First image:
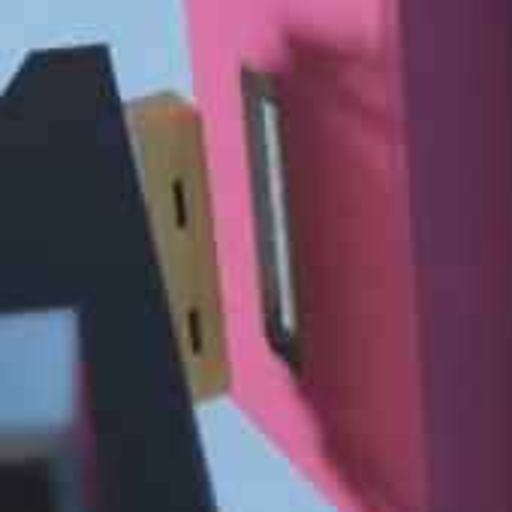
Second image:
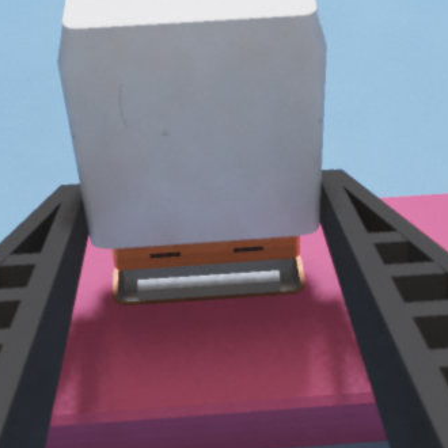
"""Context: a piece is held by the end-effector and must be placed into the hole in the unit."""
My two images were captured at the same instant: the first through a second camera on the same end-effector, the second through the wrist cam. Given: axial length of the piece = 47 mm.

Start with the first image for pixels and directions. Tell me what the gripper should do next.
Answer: It's lined up and straight, so guide it straight in.
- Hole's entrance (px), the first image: (271, 222)
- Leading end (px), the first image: (202, 243)
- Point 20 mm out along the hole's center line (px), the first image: (73, 281)
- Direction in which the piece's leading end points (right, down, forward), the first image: [0.92, -0.25, 0.31]
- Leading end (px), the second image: (206, 248)
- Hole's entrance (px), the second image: (208, 277)
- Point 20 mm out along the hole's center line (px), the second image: (203, 191)
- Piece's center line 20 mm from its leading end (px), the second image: (200, 156)
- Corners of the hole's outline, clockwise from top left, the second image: (118, 265), (296, 253), (301, 289), (116, 302)
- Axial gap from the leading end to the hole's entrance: 0.72 cm
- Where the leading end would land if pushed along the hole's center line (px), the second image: (208, 277)
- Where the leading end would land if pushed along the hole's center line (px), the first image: (271, 222)
